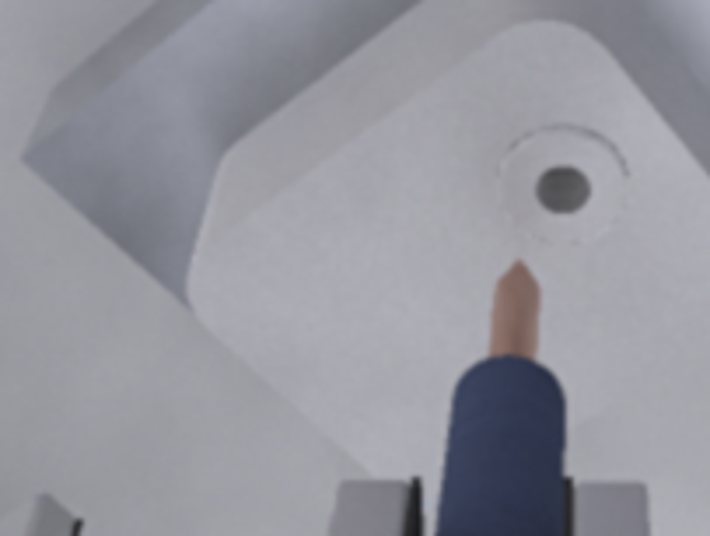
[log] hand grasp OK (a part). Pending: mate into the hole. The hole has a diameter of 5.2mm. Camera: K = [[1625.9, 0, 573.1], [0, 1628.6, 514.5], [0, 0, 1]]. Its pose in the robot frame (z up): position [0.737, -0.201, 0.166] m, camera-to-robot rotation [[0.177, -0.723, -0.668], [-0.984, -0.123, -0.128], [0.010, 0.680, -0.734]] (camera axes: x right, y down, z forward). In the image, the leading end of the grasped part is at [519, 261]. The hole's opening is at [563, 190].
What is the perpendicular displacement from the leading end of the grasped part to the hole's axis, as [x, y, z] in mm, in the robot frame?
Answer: [8.3, -2.8, 0.0]
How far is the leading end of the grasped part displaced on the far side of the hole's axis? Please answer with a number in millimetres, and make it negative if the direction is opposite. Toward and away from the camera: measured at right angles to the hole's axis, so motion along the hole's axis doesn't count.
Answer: +7.7
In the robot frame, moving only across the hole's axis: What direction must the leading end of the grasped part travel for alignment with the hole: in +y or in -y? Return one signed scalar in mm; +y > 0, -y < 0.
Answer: -2.8
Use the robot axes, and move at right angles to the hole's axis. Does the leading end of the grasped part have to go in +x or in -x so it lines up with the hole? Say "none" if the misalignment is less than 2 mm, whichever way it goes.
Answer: +x
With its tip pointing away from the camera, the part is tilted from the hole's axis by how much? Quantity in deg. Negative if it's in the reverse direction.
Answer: +8.0
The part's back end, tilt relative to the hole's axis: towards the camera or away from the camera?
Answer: towards
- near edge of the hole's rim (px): [563, 165]
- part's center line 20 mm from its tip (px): [512, 364]
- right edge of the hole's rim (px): [591, 190]
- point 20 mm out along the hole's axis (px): [564, 318]
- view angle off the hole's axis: 31.5°
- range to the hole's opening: 15.4 cm
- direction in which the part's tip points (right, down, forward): [0.00, -0.57, 0.82]
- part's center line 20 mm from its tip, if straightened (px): [516, 391]
